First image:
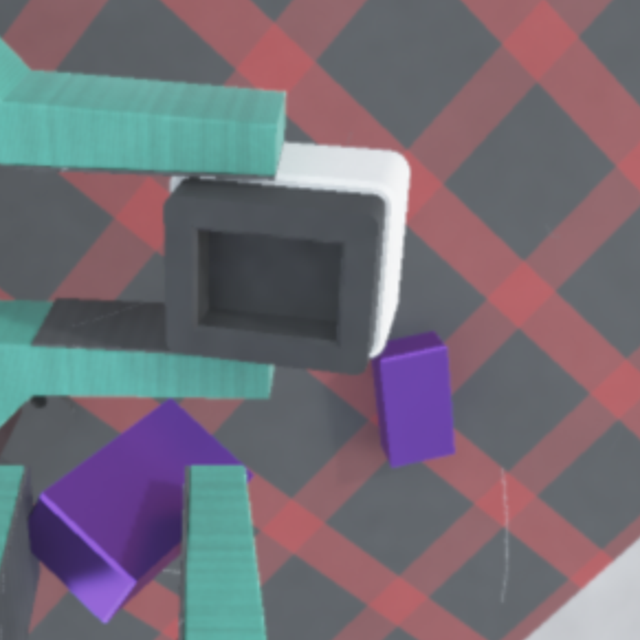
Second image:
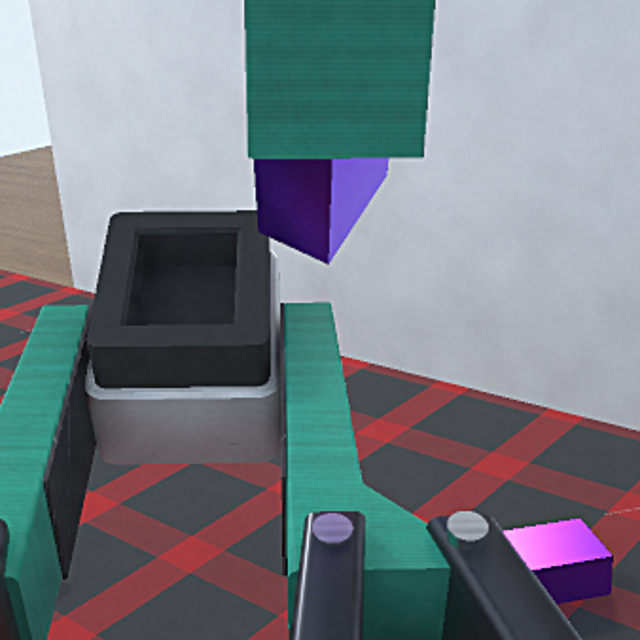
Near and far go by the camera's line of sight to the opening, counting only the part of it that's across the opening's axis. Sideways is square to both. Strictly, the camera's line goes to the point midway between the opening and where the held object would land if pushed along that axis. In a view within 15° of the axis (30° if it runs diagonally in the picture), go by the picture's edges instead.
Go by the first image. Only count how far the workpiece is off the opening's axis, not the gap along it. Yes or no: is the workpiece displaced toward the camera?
No
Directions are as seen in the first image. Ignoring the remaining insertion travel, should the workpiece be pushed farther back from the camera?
No.
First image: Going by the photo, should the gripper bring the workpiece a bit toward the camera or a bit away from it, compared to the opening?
A bit toward the camera, 21 mm.
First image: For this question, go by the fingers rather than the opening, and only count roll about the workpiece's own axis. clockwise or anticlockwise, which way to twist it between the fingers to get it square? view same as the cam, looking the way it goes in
anticlockwise
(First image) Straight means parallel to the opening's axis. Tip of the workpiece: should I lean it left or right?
Left.
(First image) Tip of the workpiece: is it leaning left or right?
Right.
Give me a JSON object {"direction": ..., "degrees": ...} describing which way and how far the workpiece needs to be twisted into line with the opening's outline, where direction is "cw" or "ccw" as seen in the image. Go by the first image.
{"direction": "ccw", "degrees": 30}
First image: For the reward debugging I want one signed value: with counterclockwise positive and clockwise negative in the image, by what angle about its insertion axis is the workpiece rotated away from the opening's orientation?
-30°
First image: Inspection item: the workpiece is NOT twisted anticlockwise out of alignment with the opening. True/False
True
